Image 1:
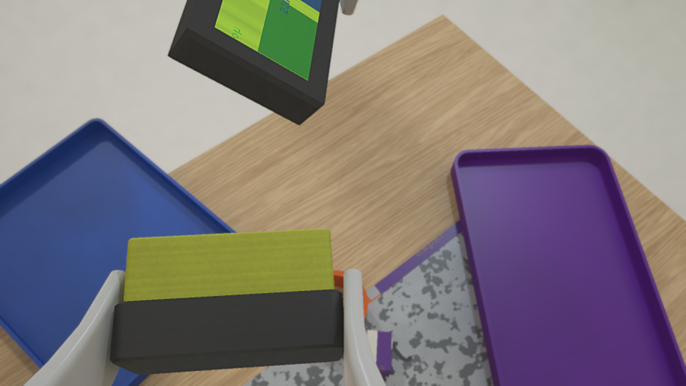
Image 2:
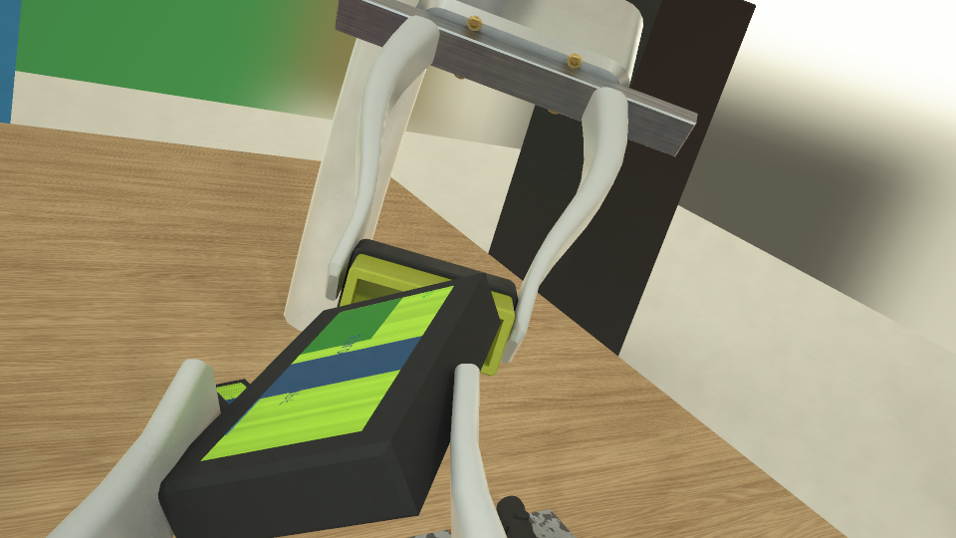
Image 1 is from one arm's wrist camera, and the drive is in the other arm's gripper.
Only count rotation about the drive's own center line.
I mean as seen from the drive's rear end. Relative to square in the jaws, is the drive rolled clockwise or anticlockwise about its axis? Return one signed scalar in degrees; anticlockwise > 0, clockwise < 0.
18
